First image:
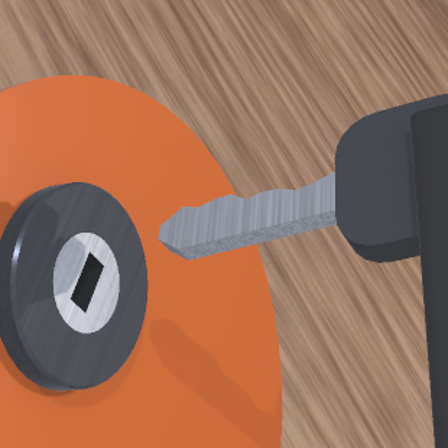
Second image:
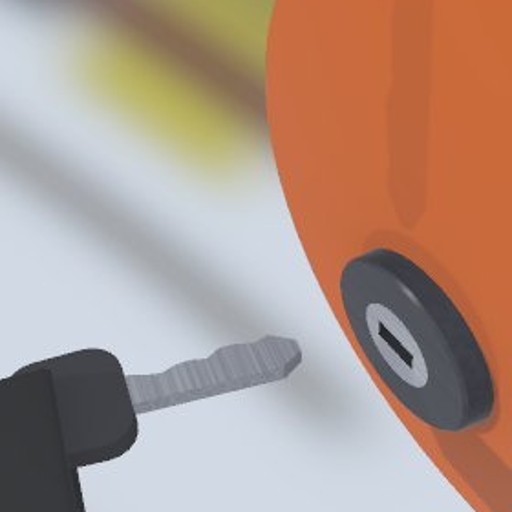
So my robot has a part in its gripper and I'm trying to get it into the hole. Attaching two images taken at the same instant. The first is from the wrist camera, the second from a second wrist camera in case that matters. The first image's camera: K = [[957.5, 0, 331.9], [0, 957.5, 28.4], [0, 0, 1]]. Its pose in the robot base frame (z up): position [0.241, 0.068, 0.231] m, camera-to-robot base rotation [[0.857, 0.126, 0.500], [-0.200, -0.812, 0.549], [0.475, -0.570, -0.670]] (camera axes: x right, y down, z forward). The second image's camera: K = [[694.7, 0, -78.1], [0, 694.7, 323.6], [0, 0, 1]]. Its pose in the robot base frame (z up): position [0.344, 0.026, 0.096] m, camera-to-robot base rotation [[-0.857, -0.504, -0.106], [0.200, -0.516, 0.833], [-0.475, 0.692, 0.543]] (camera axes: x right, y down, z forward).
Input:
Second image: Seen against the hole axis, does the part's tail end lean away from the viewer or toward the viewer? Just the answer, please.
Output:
away
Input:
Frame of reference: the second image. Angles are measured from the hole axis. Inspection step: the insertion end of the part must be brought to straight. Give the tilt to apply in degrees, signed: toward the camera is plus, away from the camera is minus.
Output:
-2°
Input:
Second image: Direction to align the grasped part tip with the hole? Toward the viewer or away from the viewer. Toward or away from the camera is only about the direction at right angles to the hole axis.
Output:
toward
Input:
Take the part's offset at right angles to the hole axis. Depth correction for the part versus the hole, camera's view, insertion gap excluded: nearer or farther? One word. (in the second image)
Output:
nearer
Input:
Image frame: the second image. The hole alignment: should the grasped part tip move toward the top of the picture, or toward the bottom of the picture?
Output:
down
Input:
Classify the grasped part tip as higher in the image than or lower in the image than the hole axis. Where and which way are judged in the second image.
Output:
higher
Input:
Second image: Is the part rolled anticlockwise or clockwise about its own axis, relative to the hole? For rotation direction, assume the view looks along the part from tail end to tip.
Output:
anticlockwise
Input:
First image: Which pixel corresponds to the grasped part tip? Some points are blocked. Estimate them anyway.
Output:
(164, 238)
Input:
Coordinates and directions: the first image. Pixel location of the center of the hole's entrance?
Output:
(87, 282)
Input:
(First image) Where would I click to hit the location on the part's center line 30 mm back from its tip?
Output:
(391, 181)
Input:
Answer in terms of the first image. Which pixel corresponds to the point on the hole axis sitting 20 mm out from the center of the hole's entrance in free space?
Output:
(221, 265)
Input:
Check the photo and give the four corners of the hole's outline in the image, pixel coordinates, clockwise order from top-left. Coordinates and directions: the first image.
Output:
(89, 251), (104, 266), (85, 313), (69, 299)
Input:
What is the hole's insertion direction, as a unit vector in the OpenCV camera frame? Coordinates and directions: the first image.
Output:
[-0.89, 0.21, 0.41]
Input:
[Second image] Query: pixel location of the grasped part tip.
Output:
(298, 350)
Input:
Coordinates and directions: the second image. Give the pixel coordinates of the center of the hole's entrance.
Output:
(395, 344)
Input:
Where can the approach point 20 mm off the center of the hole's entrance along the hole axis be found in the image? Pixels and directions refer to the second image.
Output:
(247, 405)
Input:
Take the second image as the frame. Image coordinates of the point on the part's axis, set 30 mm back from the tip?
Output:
(87, 403)
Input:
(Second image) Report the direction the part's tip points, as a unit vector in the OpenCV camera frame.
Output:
[0.92, -0.28, -0.27]
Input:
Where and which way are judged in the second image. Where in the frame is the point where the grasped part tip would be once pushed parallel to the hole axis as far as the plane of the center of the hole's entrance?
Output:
(371, 320)
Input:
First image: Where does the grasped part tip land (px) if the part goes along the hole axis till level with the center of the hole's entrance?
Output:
(100, 247)
